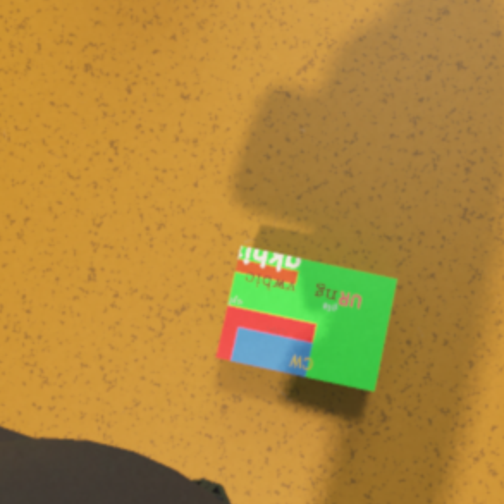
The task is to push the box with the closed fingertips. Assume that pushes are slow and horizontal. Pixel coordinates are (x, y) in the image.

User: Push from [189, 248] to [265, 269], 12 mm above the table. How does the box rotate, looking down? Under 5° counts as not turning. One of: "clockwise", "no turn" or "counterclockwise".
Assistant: clockwise
